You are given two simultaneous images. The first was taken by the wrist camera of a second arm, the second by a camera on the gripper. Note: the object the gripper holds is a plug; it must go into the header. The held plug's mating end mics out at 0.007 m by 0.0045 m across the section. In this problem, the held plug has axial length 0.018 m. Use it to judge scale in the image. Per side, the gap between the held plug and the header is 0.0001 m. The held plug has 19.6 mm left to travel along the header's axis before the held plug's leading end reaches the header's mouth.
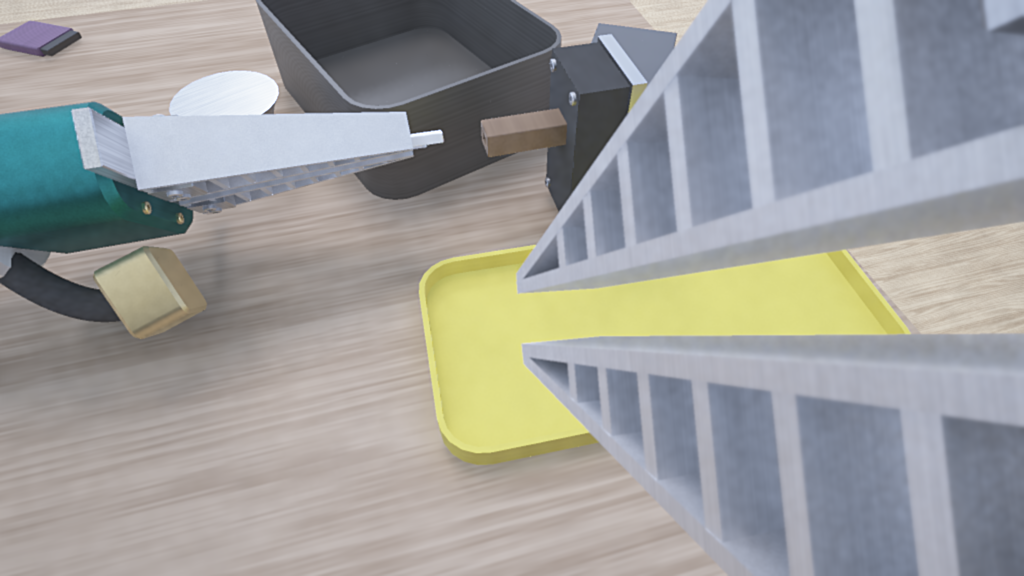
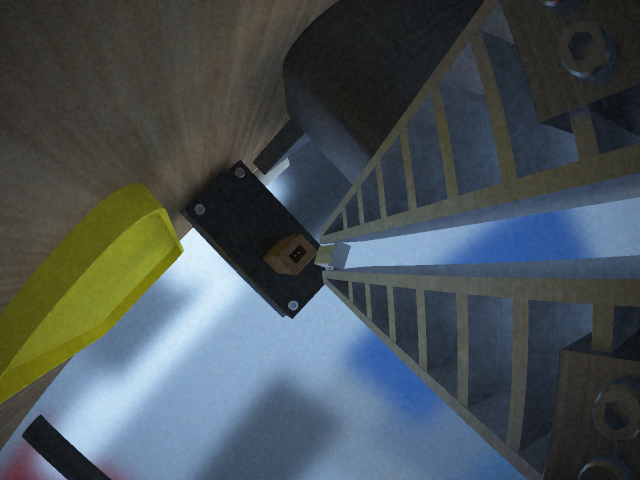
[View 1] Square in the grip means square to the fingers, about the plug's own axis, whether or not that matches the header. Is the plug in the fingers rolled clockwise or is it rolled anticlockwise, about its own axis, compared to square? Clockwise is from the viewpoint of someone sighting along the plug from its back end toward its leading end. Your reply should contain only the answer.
Clockwise
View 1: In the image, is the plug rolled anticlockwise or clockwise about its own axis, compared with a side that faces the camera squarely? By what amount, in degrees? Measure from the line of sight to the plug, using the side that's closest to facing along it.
Unclear from this view: somewhere between 28° clockwise and 3° anticlockwise. A closer look or another angle would help.
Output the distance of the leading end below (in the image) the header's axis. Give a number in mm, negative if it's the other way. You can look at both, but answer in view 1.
-4.2
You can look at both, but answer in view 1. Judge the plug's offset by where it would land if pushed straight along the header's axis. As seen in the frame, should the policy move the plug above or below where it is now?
Below
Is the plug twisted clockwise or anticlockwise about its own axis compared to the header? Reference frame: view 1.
Anticlockwise
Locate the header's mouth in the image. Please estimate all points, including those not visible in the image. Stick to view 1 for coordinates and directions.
[484, 138]
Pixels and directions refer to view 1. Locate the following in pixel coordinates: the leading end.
[442, 136]
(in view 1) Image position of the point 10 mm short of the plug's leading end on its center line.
[420, 139]
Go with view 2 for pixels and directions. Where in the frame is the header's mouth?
[298, 254]
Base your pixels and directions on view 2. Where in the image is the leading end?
[321, 256]
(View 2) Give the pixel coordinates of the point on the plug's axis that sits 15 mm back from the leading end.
[337, 255]
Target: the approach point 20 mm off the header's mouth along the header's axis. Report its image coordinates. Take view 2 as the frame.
[312, 252]
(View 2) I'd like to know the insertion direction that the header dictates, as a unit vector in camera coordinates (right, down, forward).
[-0.32, 0.07, 0.94]
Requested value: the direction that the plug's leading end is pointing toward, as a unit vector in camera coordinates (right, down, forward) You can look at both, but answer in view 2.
[-0.34, 0.06, 0.94]
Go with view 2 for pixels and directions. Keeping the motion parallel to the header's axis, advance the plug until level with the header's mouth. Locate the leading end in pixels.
[306, 257]
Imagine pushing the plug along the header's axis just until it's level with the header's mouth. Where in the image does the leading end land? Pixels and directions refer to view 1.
[483, 129]
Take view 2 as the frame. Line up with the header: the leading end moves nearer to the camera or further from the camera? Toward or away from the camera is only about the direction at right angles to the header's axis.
Nearer
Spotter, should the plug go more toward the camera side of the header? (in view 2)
Yes
